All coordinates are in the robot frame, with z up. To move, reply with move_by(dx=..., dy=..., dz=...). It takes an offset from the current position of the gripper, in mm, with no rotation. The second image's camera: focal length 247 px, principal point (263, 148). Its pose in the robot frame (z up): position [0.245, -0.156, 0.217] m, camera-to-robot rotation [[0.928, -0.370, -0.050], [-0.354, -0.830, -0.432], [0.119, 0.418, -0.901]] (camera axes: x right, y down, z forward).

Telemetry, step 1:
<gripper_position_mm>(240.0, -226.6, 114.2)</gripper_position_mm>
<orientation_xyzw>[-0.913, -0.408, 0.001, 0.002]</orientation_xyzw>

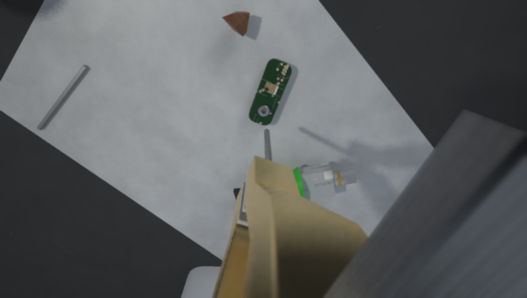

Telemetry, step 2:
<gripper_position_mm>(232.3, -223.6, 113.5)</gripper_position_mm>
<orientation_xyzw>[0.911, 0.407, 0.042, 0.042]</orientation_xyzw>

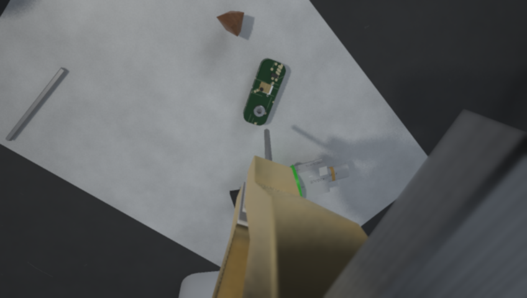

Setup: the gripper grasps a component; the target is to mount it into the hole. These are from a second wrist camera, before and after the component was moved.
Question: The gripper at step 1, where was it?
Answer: (240.0, -226.6, 114.2)
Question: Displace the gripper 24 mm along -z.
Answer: move_by(dx=0.0, dy=0.0, dz=-24.0)
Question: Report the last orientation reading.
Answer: [0.911, 0.407, 0.042, 0.042]
